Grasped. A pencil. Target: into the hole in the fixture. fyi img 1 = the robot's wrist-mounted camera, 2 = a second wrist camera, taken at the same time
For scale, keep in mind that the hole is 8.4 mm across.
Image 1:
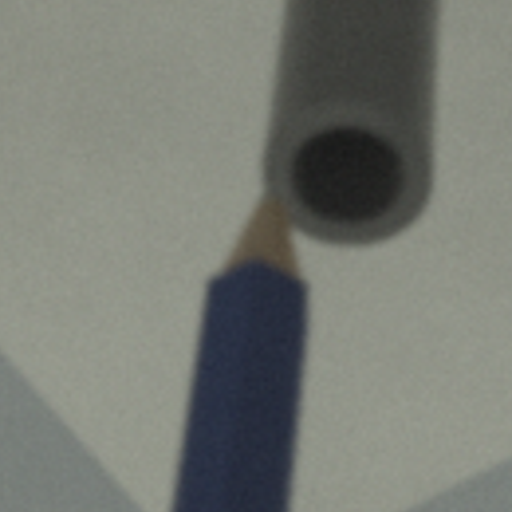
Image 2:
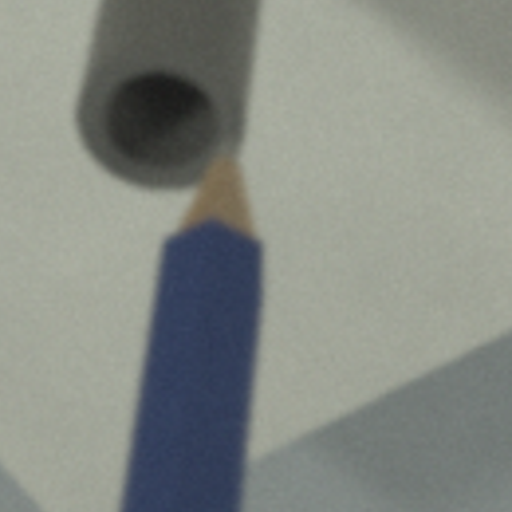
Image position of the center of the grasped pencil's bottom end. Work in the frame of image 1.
[273, 183]
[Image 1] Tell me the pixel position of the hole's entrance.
[347, 175]
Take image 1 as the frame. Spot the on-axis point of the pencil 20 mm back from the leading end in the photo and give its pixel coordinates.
[251, 354]
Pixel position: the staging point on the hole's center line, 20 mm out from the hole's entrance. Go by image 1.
[332, 345]
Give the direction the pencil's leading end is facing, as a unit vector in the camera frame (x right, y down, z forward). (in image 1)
[0.11, -0.44, 0.89]
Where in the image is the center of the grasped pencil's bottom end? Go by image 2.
[229, 143]
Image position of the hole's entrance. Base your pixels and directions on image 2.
[160, 120]
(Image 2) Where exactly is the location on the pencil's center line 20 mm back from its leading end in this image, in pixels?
[207, 314]
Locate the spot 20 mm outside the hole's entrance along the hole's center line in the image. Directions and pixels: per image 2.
[131, 287]
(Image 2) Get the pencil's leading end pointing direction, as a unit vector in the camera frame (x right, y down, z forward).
[0.11, -0.44, 0.89]
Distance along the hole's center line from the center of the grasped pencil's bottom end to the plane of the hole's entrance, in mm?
2.0 mm
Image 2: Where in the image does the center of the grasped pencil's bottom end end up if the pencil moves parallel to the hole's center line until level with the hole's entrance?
[231, 127]
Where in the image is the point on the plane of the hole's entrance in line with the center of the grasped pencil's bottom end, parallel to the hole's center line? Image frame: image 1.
[275, 167]
